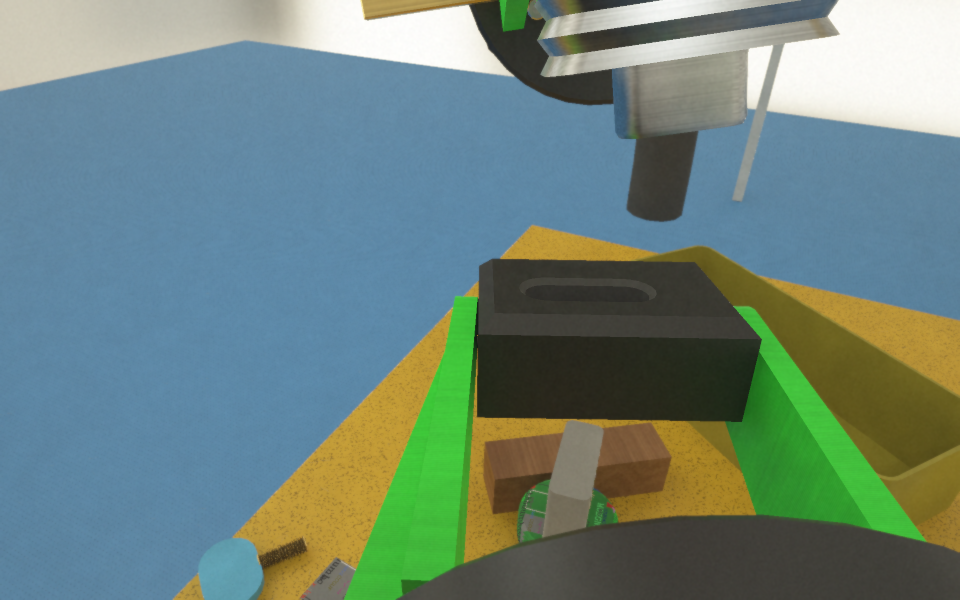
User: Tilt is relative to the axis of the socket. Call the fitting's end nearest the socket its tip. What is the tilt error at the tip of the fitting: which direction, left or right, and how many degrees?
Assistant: Right, 9°

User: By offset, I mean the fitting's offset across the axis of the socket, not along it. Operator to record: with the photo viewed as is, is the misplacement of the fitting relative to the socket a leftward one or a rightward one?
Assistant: Rightward

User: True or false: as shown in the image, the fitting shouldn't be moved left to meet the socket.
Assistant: False

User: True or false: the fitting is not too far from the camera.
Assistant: False

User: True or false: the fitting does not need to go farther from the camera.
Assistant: True

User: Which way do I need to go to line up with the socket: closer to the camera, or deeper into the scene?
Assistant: Closer to the camera.
